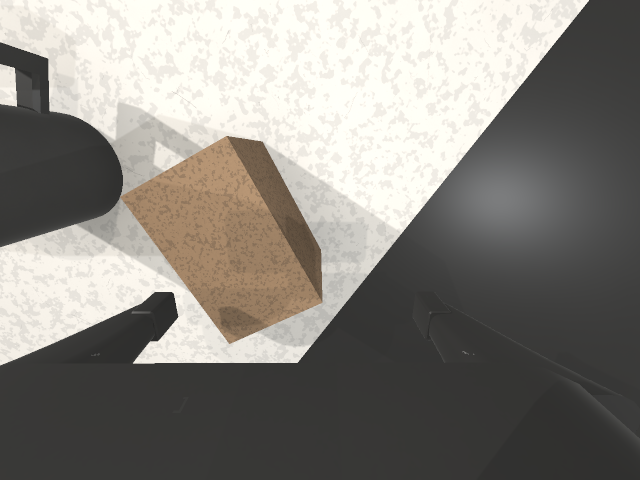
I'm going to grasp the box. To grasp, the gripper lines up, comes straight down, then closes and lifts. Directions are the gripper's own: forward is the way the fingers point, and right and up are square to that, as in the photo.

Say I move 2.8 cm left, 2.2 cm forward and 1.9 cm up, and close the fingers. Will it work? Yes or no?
Yes

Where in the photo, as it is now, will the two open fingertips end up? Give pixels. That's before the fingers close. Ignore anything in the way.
(136, 246) and (345, 246)

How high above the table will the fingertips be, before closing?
6.2 cm
